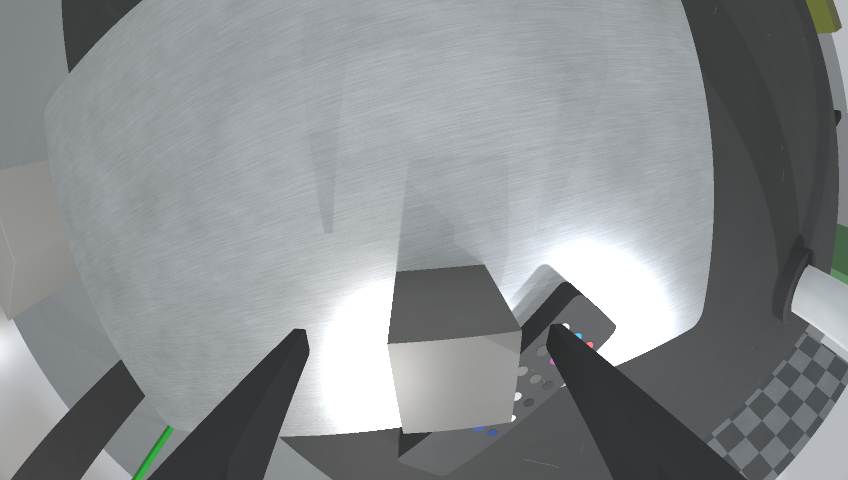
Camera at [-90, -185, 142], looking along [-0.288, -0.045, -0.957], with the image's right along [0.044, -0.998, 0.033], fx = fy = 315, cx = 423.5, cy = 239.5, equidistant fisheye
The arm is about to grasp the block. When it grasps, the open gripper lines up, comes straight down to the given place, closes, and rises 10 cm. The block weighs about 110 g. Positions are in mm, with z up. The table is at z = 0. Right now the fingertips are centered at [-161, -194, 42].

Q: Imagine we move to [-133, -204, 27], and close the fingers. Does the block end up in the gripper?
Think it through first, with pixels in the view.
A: Open fingertips: [333, 262] and [566, 259]
Their height above the table: 27 mm
Way in: clear.
Between the pads: nothing. They close 6 mm to the side of it.
Answer: No.

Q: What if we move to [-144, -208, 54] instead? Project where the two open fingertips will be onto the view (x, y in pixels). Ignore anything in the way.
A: [328, 321] and [600, 310]

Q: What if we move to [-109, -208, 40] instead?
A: [334, 210] and [600, 211]

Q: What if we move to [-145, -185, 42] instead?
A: [280, 302] and [535, 300]

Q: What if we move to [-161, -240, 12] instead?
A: [421, 308] and [601, 298]

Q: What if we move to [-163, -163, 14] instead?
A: [267, 304] and [464, 306]

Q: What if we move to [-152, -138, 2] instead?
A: [234, 273] and [411, 275]

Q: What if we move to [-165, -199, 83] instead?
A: [289, 423] and [599, 408]
